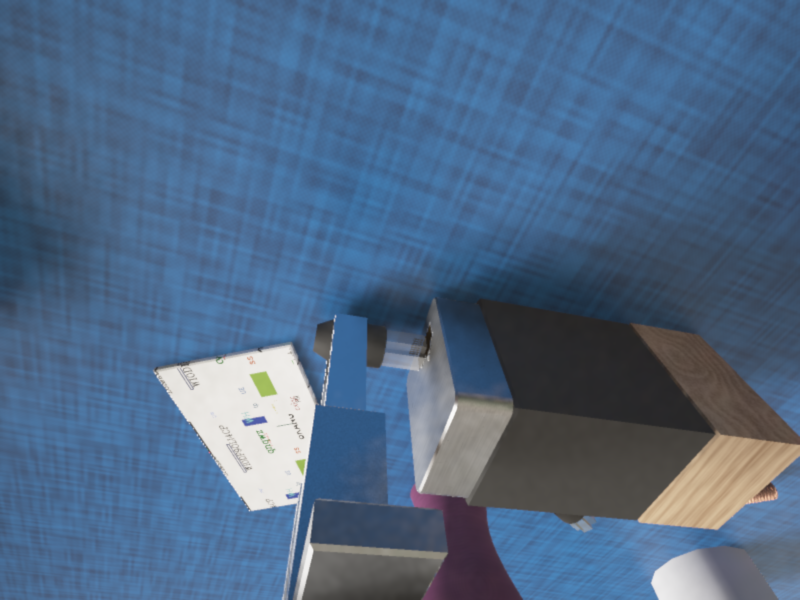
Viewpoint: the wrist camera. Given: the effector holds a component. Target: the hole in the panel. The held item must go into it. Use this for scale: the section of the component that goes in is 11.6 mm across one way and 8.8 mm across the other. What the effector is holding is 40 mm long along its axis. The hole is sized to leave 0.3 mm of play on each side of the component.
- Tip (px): [422, 353]
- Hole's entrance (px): [426, 342]
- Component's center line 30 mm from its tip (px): [341, 341]
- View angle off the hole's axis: 76.1°
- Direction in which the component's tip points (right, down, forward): [0.97, 0.16, 0.17]
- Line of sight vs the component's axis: 76.4°
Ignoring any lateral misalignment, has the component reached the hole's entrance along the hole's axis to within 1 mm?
Yes
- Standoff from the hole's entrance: 0.2 mm
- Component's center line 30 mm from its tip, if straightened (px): [341, 341]
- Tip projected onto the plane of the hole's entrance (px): [422, 353]
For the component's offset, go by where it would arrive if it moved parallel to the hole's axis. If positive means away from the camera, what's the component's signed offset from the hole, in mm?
+3.6 mm
